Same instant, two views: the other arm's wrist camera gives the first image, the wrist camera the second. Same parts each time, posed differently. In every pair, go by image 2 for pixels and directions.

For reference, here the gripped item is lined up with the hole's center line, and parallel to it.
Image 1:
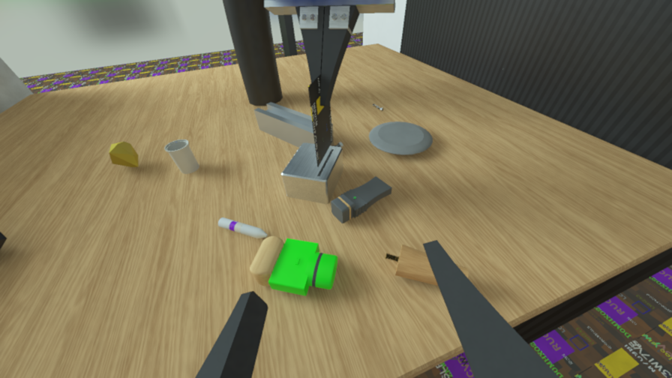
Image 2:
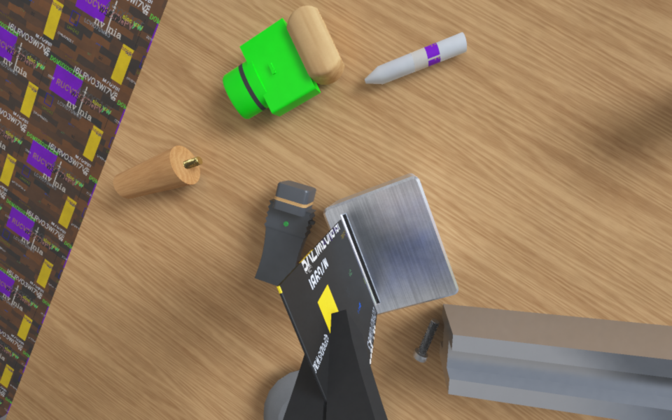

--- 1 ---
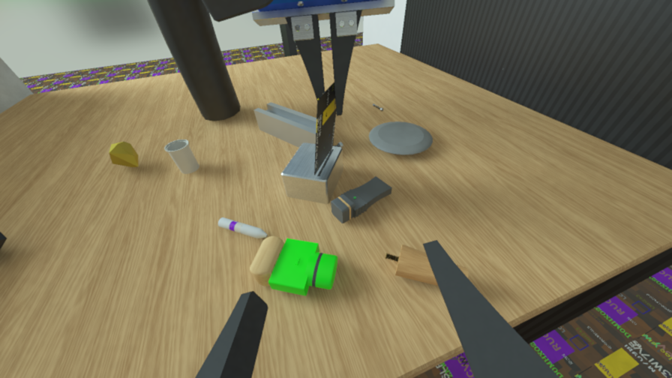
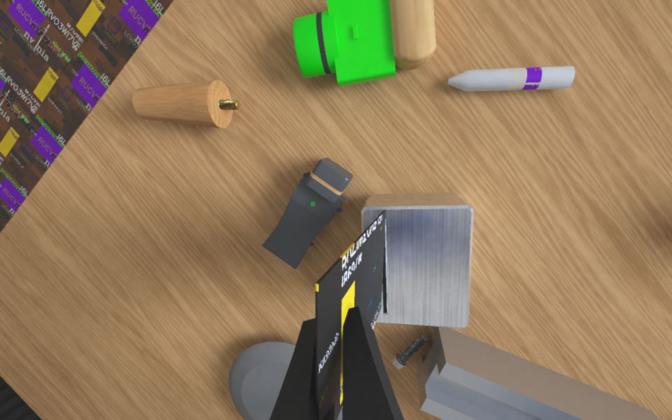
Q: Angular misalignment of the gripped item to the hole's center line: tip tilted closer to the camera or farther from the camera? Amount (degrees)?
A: 1 degree farther
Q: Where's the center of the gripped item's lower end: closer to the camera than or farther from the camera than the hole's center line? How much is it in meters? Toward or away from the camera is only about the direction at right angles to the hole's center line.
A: 0.0076 m closer
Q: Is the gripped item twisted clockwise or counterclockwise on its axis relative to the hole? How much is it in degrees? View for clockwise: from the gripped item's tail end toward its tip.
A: 4 degrees clockwise
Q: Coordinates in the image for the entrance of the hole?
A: [383, 268]
